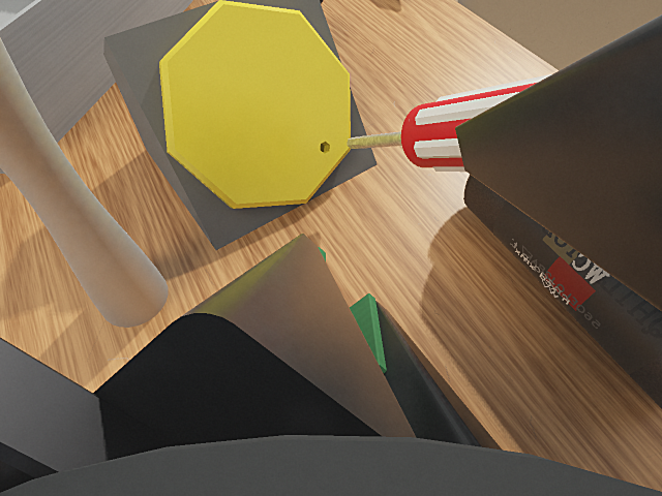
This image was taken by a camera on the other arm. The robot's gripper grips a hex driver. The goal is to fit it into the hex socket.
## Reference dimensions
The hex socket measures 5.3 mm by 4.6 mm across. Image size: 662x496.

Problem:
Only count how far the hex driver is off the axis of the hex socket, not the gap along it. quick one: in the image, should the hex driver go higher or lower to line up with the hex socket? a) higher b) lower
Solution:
b
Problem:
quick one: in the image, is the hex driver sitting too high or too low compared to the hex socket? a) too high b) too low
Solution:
a
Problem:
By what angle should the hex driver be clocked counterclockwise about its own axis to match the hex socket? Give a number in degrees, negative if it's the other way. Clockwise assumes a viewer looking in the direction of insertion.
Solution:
2.6
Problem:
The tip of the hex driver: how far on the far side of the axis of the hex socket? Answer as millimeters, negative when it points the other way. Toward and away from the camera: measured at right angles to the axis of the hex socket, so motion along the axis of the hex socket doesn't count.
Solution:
6.7
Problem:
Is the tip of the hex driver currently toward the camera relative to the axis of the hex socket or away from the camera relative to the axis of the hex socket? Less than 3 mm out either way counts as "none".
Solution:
Away
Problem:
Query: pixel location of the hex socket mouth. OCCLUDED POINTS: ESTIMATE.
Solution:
[325, 147]
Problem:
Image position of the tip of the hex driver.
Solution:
[351, 143]
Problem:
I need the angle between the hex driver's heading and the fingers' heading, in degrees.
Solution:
0.6
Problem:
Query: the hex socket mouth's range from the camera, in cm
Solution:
19.5 cm
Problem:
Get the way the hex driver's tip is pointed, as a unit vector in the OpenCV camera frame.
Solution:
[-0.45, -0.16, 0.88]
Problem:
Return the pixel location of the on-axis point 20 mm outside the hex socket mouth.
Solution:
[347, 145]
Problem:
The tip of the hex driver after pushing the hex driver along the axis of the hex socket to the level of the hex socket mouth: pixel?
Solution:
[338, 144]
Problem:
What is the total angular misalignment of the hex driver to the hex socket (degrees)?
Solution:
0.0
